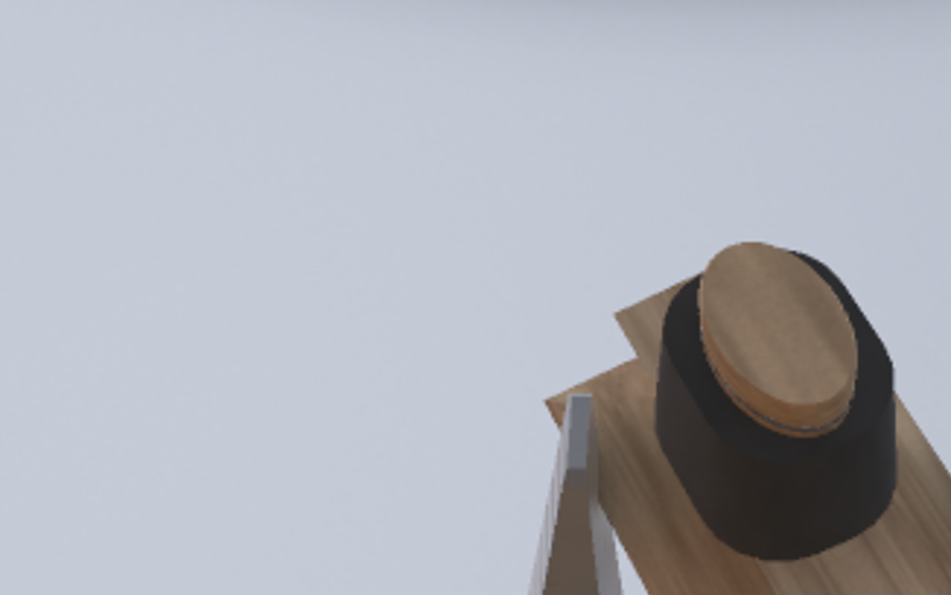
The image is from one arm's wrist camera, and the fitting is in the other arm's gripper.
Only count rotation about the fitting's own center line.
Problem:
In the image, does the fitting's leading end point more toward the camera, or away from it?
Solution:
Toward
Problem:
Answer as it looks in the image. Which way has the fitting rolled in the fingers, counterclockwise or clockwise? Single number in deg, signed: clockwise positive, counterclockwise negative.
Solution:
-28
